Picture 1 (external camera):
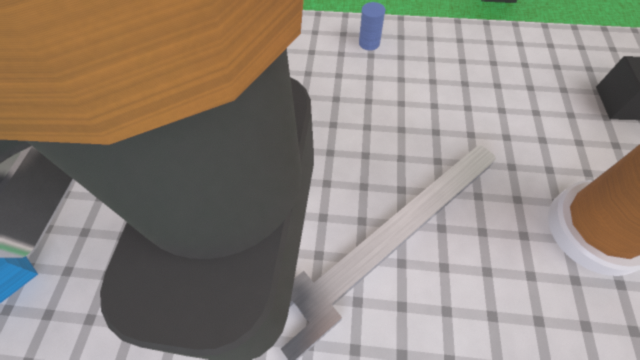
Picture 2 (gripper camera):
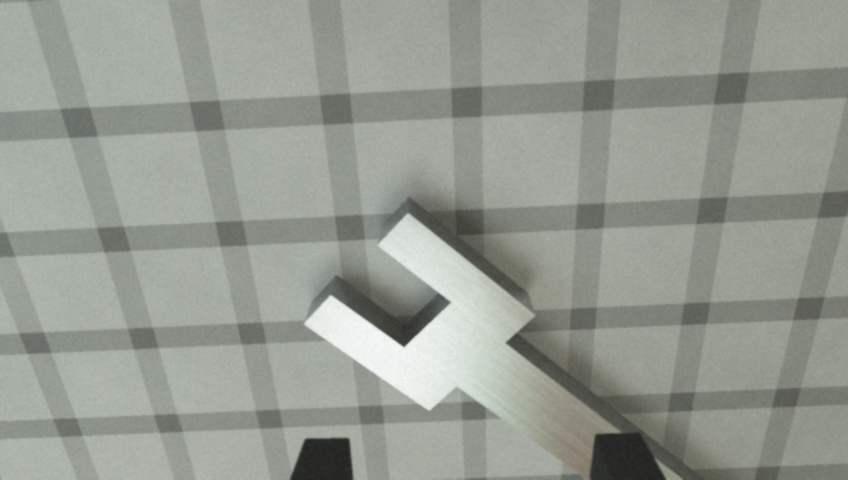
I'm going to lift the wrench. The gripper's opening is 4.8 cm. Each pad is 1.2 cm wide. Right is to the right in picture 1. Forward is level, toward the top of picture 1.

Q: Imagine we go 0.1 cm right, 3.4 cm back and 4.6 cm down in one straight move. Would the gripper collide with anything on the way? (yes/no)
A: no
